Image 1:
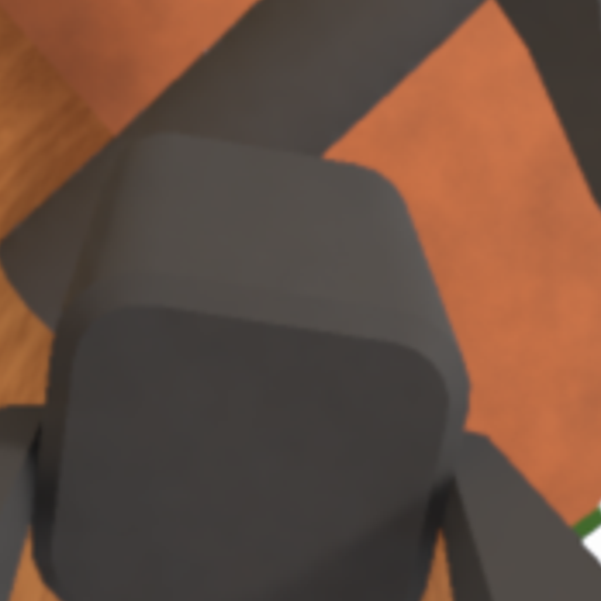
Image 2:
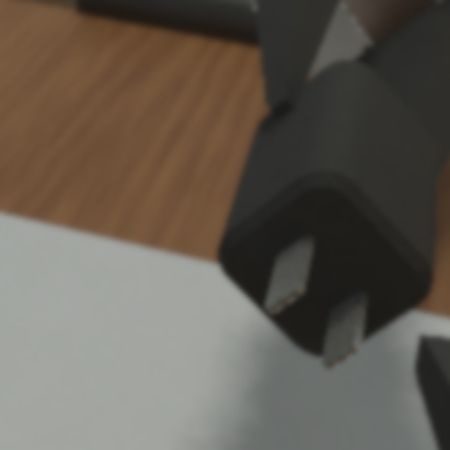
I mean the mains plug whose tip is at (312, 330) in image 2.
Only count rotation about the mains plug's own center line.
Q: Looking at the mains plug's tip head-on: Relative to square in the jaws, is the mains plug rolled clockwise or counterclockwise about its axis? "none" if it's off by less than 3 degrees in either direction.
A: counterclockwise
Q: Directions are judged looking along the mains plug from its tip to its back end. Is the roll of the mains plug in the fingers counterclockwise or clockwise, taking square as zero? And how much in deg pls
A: counterclockwise, 6 degrees
